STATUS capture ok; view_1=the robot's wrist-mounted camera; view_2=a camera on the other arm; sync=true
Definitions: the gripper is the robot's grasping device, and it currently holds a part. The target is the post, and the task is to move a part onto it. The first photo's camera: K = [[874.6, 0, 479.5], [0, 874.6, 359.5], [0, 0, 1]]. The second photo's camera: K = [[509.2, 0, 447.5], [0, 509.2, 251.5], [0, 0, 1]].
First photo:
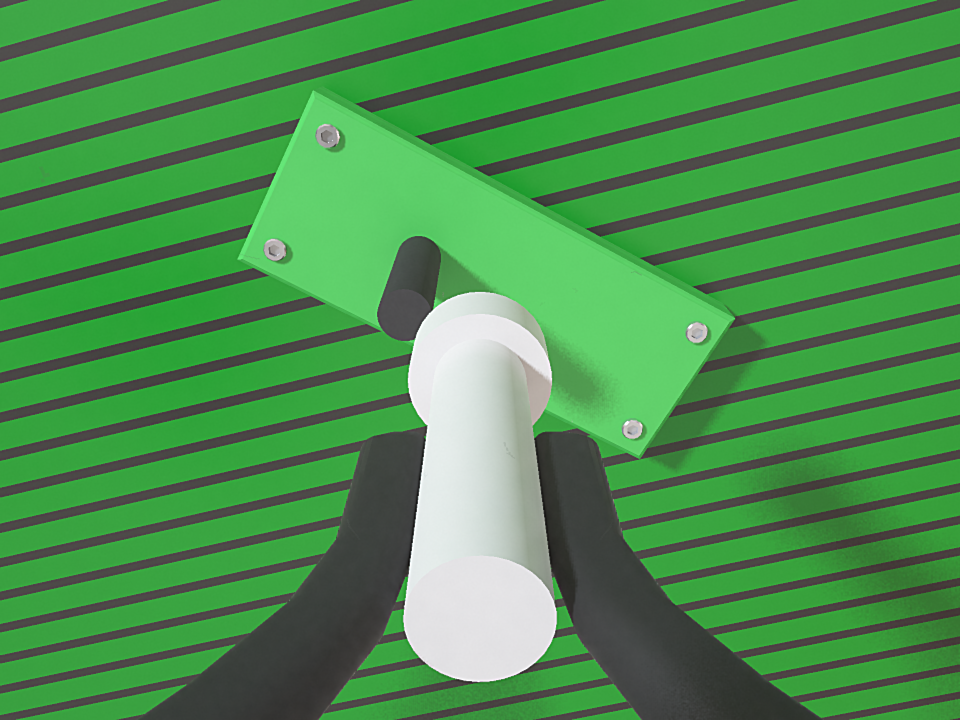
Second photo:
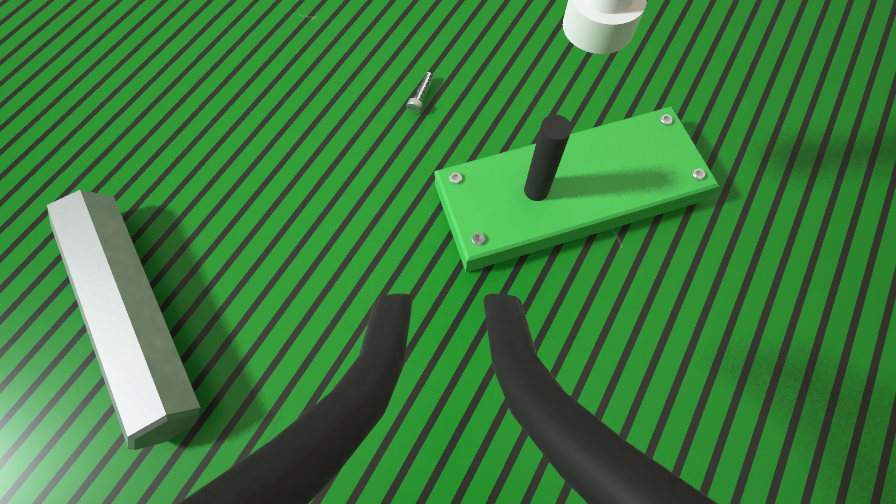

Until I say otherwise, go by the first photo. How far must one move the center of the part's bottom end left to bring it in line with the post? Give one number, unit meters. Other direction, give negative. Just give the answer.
0.0105
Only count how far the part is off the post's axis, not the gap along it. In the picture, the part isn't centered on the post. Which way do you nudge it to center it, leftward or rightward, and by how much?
Leftward, 10.5 mm
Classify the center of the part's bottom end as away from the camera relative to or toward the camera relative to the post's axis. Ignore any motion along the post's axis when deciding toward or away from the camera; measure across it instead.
Toward
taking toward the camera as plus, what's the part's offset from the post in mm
+4.3 mm
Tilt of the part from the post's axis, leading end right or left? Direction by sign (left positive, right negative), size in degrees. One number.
0
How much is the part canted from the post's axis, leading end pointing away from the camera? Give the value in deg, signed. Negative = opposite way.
0
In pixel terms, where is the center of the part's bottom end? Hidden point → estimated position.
(480, 355)
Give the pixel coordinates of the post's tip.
(404, 315)
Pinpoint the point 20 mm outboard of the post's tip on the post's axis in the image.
(391, 366)
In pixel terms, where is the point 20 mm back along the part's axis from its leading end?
(480, 427)
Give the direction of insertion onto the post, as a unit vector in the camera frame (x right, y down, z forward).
[0.00, -0.36, 0.93]
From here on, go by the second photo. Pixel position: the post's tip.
(556, 126)
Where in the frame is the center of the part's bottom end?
(597, 27)
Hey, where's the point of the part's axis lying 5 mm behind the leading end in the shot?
(603, 9)
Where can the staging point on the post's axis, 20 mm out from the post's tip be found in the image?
(573, 72)
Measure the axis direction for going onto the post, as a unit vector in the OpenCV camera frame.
[0.00, 0.39, 0.92]
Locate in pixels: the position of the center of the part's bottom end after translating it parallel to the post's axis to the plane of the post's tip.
(574, 96)
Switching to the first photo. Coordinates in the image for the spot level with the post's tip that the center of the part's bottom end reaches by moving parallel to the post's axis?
(480, 297)
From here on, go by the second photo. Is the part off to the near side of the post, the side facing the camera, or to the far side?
far
